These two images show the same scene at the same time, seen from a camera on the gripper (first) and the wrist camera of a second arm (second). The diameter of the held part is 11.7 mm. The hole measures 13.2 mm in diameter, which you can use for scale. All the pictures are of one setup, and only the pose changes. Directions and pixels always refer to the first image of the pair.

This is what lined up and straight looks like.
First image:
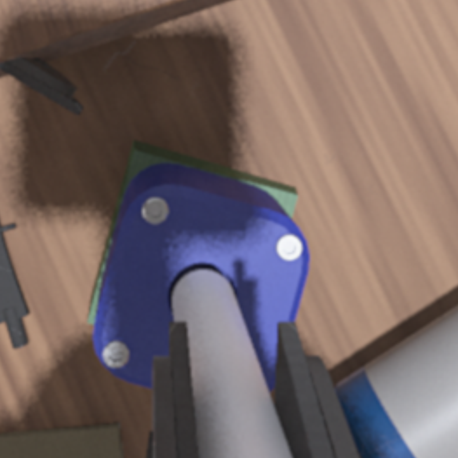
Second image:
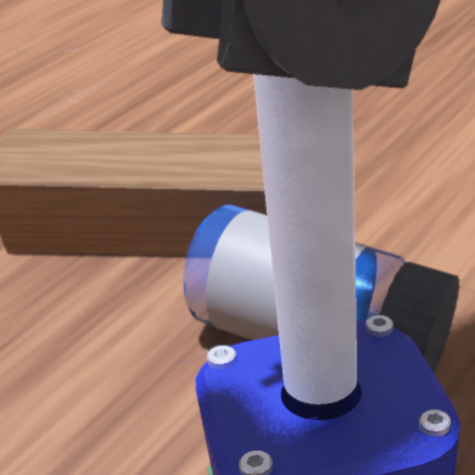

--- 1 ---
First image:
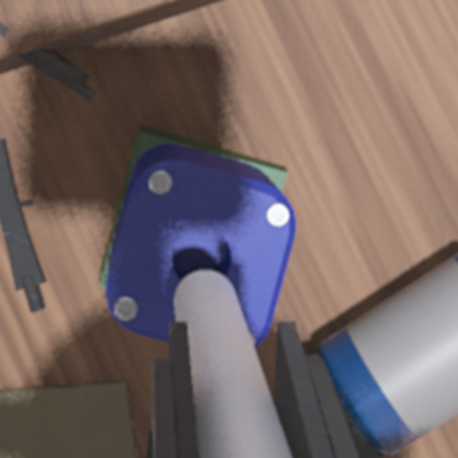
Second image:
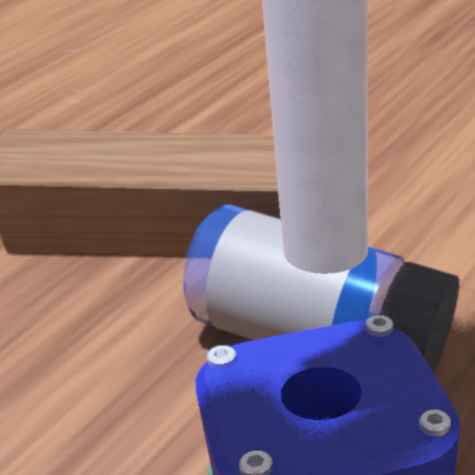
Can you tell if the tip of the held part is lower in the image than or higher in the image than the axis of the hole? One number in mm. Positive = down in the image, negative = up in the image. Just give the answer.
1

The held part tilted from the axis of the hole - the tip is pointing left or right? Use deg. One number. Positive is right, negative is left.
0.3

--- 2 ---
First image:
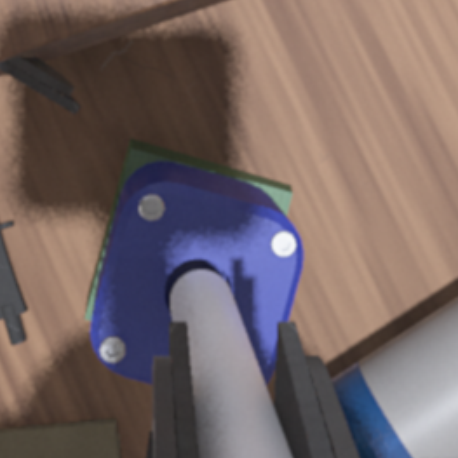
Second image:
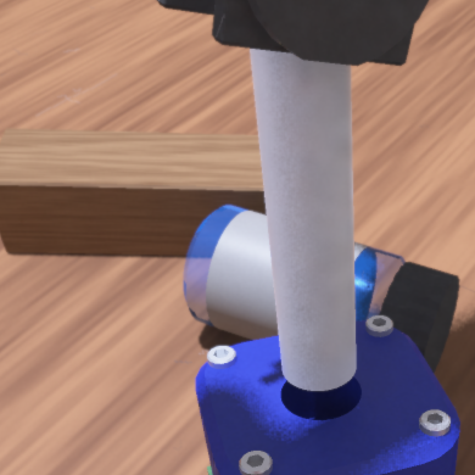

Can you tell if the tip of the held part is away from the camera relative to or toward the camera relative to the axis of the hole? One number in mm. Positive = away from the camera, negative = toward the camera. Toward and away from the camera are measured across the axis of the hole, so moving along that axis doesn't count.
0

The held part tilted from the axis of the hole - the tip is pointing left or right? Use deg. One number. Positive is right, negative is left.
-0.2

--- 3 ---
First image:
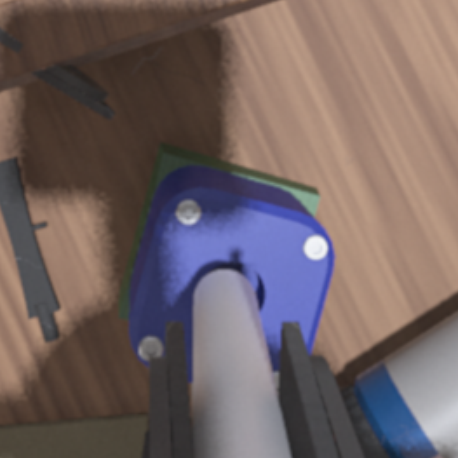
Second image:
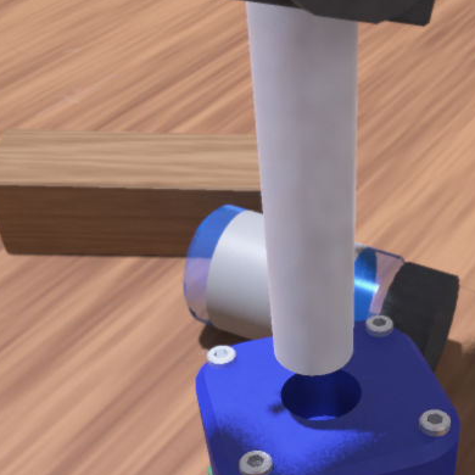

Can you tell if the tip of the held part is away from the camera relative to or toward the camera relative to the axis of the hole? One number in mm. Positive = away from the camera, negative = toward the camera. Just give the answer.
-3

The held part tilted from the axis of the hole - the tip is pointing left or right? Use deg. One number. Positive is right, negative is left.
3.3
